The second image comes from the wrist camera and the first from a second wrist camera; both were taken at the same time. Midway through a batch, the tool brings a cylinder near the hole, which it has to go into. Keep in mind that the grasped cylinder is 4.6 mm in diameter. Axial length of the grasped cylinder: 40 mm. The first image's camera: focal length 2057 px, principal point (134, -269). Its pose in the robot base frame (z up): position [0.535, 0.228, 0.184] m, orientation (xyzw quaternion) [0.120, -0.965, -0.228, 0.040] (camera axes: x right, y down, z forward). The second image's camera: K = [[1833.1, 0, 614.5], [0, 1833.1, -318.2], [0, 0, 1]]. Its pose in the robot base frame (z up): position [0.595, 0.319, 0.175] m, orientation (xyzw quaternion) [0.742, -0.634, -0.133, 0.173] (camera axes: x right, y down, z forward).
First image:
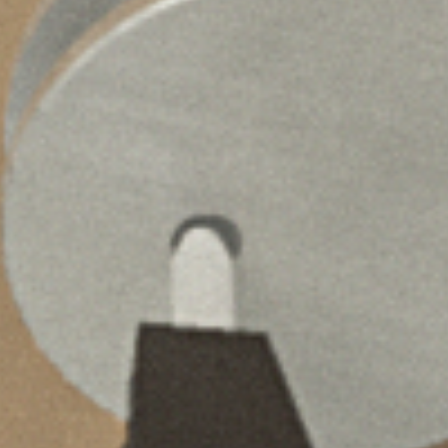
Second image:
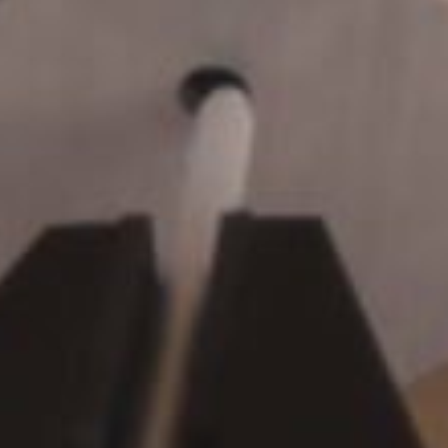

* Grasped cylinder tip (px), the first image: (200, 242)
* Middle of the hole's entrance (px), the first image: (207, 242)
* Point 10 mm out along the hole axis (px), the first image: (214, 330)
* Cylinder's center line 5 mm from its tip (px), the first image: (202, 283)
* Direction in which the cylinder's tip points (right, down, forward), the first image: [0.00, -0.40, 0.92]
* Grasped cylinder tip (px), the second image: (227, 102)
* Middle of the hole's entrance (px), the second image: (213, 95)
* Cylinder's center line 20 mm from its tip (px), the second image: (193, 277)
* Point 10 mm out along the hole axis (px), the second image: (190, 178)
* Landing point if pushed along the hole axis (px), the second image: (231, 87)
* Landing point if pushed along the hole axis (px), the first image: (199, 227)

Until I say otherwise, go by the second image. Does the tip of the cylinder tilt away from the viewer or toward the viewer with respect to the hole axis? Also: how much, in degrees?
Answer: Away, 2 degrees

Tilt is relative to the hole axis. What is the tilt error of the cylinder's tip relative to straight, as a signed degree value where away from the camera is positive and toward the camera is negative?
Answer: +2°

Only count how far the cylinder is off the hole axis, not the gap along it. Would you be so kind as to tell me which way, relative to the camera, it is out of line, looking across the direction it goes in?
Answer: Toward the camera

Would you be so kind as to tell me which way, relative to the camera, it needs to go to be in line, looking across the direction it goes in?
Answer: Away from the camera

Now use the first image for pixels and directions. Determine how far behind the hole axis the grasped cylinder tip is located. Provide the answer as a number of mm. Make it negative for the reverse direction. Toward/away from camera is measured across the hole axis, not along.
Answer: -2

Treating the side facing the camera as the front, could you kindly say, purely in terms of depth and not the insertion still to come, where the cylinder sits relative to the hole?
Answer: In front of it
